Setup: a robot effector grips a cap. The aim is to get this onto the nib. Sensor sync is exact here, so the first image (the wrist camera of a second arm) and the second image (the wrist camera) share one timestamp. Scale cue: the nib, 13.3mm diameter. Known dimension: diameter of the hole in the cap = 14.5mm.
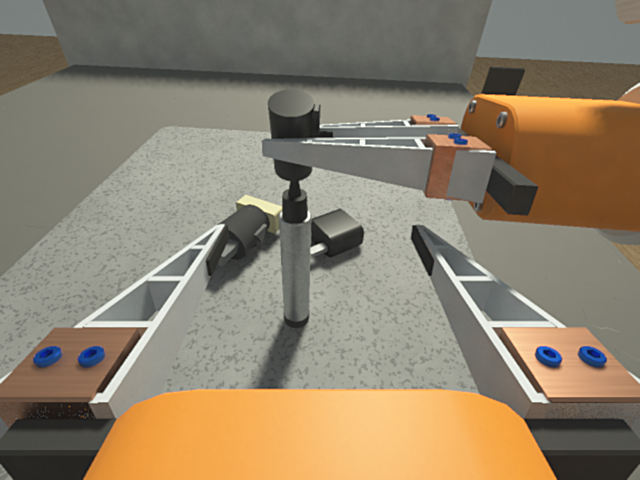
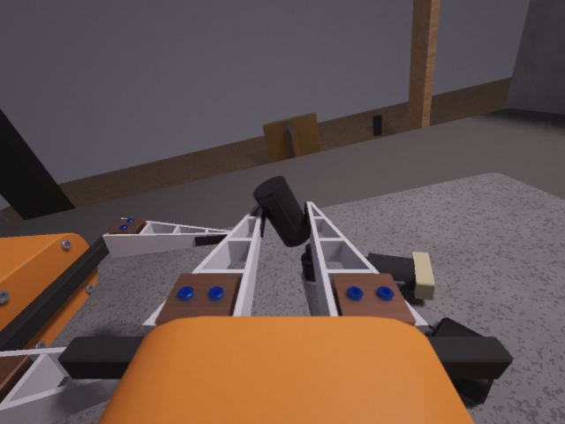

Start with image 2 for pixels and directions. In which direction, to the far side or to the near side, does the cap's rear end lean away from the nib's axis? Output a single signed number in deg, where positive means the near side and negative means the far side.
1

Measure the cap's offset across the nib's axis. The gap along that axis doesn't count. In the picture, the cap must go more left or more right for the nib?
More right

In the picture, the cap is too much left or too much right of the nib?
Too much left
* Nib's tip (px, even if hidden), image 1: [294, 179]
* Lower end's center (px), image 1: [293, 168]
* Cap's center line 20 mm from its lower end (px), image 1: [292, 130]
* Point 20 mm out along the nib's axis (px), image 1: [293, 138]
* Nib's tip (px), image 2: [309, 245]
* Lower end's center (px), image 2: [297, 235]
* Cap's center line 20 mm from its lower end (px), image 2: [280, 206]
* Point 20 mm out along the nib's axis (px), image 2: [302, 214]
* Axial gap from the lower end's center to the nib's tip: 8.2 mm
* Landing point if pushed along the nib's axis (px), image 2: [300, 247]
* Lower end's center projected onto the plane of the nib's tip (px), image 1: [293, 184]

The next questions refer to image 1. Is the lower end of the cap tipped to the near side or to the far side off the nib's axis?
Far side

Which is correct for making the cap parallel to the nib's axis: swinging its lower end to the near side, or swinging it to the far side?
Near side
